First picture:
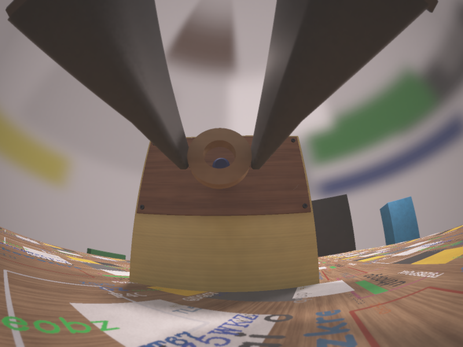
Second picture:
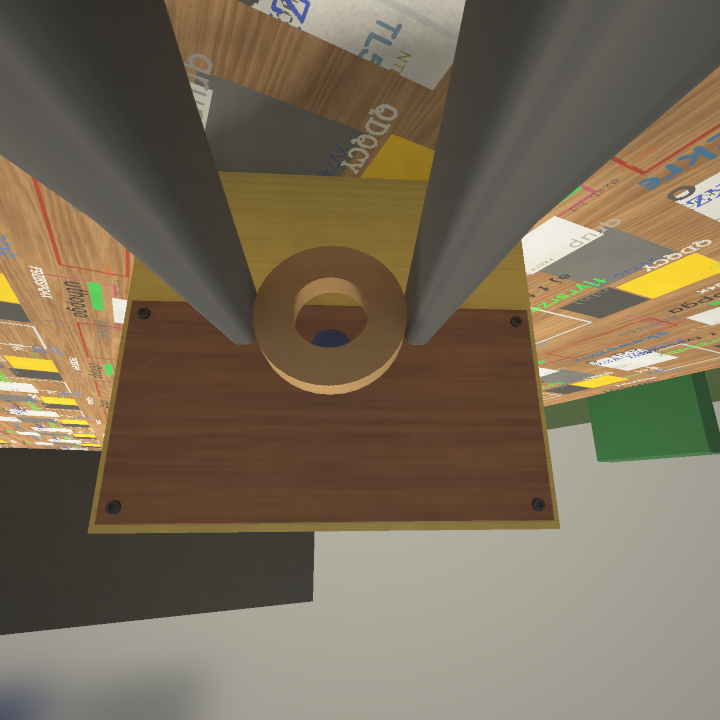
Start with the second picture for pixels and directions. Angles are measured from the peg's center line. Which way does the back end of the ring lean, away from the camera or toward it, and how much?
Away from the camera, 3 degrees.
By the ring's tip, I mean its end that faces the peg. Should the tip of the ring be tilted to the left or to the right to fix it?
The tip should be tilted to the left.
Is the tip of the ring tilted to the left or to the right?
The tip is tilted to the right.
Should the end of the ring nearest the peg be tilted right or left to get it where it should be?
left
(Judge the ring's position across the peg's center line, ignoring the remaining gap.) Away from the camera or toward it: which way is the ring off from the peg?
away
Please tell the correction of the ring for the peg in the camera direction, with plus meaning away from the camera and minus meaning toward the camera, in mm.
-3 mm
